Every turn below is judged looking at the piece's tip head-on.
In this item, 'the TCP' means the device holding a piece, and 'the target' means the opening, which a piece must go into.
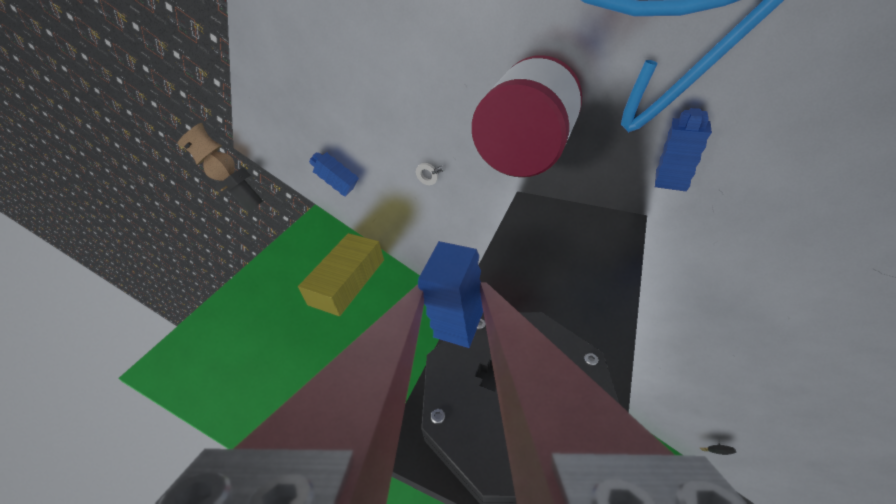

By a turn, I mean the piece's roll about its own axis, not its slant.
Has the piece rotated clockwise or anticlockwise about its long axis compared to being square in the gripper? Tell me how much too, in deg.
21 degrees anticlockwise
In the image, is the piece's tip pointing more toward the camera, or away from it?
away
